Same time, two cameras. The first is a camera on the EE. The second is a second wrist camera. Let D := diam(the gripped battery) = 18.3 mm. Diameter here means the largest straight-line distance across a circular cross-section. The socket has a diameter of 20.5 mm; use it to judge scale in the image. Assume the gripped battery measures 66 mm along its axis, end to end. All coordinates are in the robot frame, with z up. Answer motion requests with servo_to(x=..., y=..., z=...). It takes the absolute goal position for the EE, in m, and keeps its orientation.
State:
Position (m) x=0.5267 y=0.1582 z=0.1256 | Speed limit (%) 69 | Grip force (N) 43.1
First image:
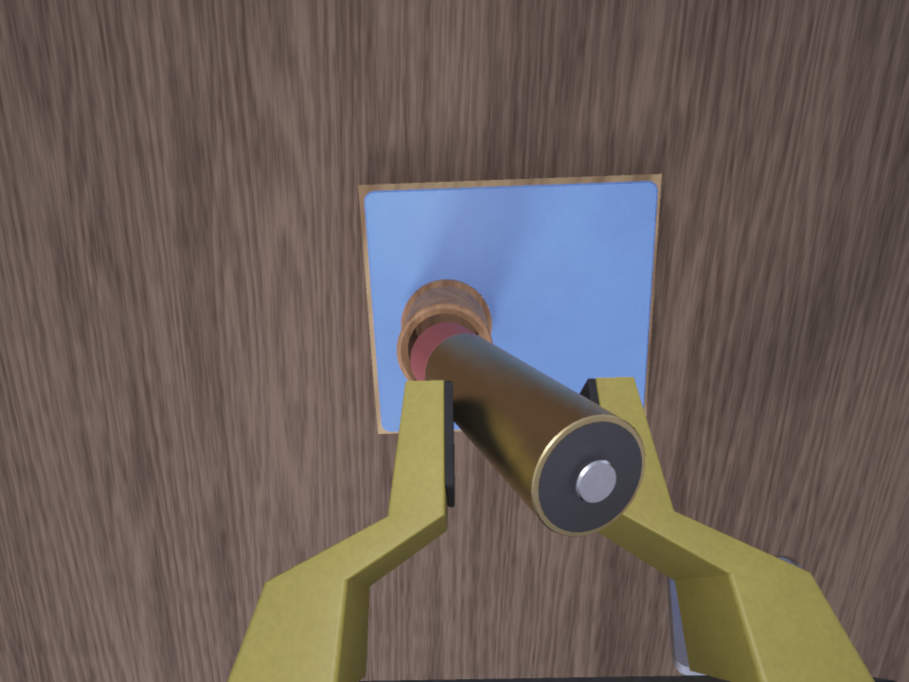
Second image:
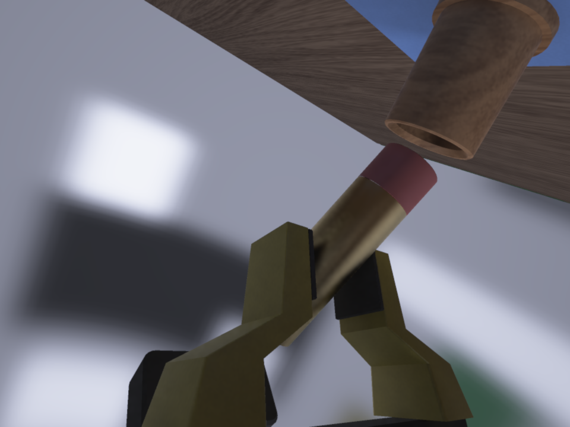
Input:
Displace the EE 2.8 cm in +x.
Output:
servo_to(x=0.5547, y=0.1582, z=0.1256)
